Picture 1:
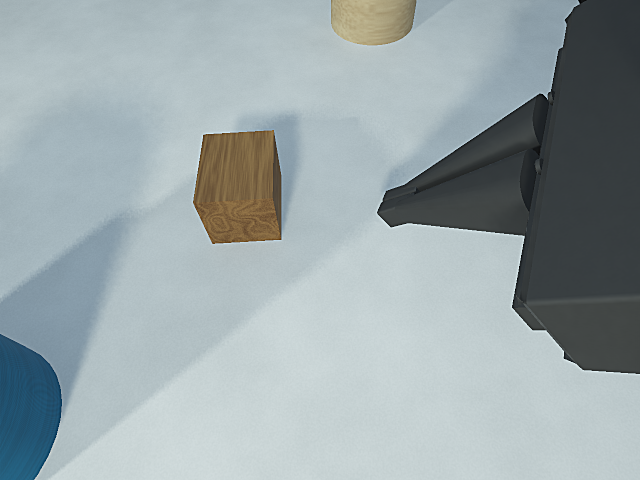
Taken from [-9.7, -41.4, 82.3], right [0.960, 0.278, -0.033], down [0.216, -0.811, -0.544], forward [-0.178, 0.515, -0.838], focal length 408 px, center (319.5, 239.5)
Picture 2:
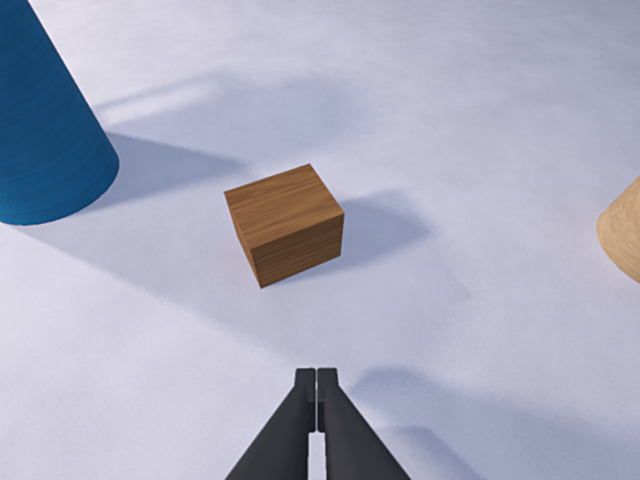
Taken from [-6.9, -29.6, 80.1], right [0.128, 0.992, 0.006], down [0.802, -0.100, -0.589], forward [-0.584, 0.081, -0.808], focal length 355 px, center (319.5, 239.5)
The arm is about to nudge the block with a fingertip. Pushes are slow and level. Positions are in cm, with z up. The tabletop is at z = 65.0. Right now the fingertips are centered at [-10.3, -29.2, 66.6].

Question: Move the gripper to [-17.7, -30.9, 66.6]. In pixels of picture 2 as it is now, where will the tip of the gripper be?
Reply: [262, 228]

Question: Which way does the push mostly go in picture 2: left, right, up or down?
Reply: up

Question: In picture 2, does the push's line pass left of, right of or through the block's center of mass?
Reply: Left of it

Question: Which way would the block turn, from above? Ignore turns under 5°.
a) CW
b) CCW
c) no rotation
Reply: a

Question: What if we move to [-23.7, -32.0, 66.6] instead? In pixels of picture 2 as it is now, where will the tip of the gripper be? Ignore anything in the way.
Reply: [240, 148]

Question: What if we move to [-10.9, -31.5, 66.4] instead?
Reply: [254, 375]

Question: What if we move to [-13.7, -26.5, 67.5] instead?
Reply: [371, 281]

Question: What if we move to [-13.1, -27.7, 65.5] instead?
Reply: [341, 319]
